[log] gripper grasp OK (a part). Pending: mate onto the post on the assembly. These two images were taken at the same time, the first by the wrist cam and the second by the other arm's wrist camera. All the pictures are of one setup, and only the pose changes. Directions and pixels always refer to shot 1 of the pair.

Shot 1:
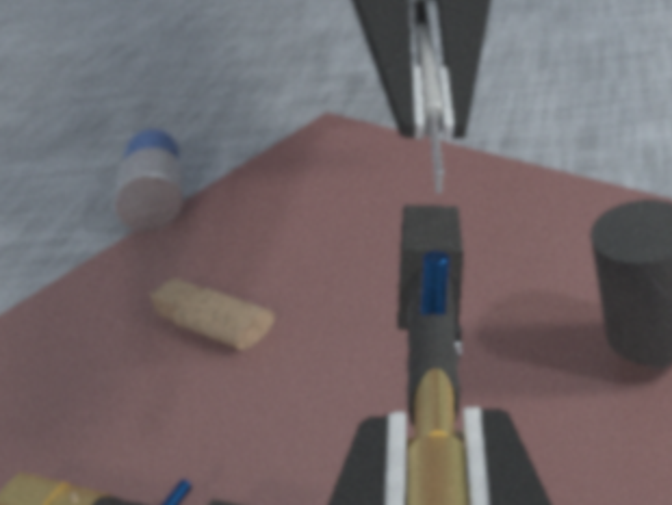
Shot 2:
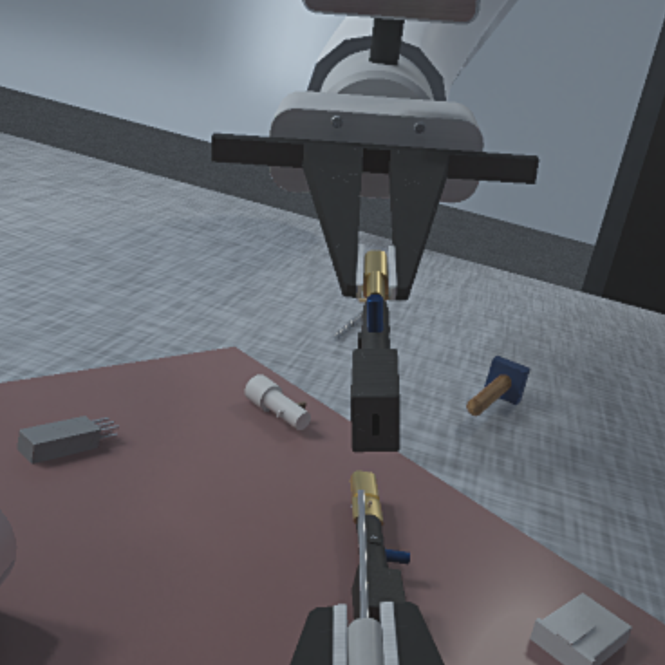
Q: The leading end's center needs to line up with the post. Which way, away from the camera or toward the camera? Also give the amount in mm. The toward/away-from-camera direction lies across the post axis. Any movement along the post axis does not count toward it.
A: 1.3 mm away

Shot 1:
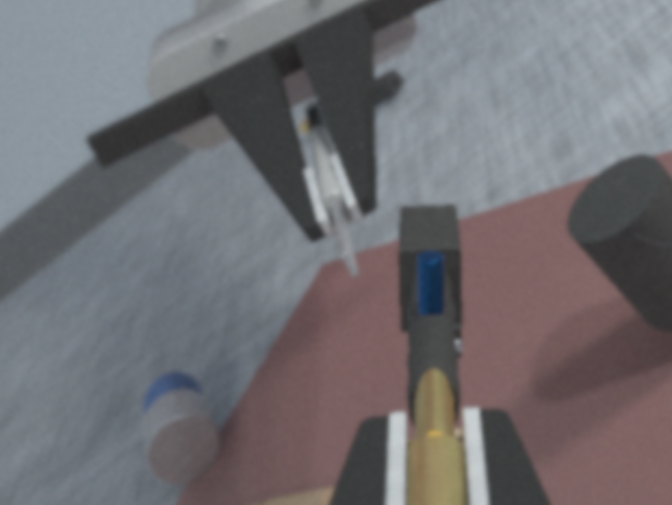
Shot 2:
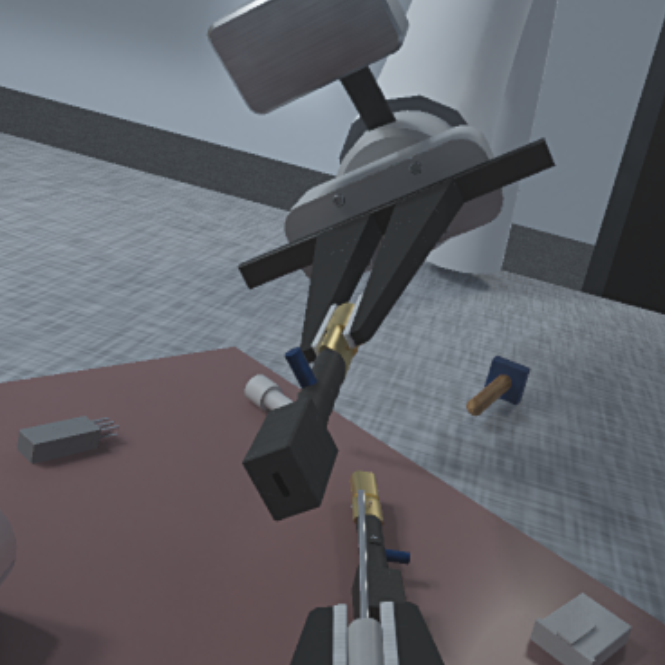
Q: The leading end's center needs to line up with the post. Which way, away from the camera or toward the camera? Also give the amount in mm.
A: 1.5 mm away
